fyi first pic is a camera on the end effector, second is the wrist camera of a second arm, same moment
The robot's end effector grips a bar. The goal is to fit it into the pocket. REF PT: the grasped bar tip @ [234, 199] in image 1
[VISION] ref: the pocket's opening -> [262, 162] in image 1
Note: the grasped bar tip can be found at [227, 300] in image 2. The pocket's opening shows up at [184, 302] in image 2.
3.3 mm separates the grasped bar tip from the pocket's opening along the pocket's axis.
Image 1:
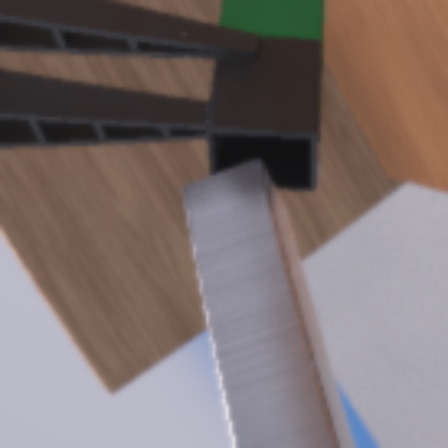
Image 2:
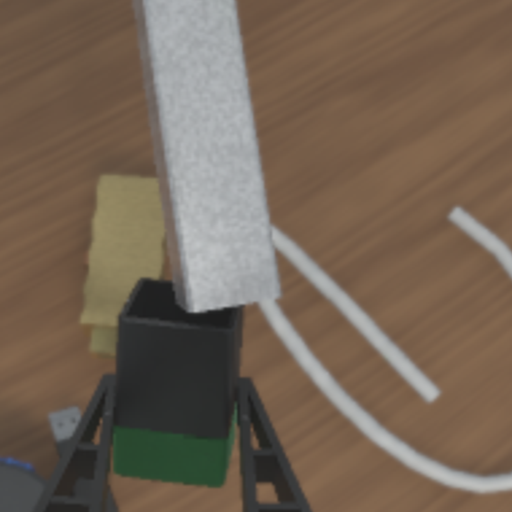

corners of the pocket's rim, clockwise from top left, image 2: [144, 279], [238, 288], [227, 326], [125, 315]
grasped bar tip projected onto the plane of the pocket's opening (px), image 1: [236, 183]
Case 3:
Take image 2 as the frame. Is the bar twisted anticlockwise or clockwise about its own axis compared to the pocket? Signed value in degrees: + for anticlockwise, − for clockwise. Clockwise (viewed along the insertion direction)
18
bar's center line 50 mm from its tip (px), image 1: [289, 423]
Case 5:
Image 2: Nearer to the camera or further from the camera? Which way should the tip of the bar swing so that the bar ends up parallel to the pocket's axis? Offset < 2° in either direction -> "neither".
further
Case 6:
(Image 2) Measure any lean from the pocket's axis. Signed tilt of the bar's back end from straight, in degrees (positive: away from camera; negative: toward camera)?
+16°
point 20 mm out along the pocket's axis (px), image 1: [254, 261]
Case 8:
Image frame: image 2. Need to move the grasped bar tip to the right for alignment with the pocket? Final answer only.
no
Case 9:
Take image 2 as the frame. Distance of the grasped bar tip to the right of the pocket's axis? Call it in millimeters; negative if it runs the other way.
7.1
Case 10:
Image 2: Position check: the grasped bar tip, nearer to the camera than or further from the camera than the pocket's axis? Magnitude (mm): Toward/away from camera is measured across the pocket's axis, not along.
nearer, 5.7 mm
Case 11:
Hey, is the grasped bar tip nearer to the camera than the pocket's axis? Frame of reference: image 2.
yes
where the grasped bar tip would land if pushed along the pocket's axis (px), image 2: [226, 318]
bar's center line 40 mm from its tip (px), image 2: [191, 64]
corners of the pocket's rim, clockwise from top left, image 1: [212, 133], [310, 138], [310, 189], [217, 184]
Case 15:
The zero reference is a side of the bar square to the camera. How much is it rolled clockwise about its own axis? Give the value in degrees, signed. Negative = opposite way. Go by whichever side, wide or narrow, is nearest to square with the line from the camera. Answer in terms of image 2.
-9
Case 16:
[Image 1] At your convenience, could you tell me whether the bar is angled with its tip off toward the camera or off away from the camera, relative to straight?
Away
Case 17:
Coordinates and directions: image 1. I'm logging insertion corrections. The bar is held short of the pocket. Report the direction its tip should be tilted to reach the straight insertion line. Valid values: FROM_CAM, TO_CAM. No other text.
TO_CAM
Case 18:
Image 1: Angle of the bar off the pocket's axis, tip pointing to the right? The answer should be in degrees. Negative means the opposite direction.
-13
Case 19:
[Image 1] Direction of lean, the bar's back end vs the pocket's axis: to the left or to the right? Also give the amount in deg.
right, 13°
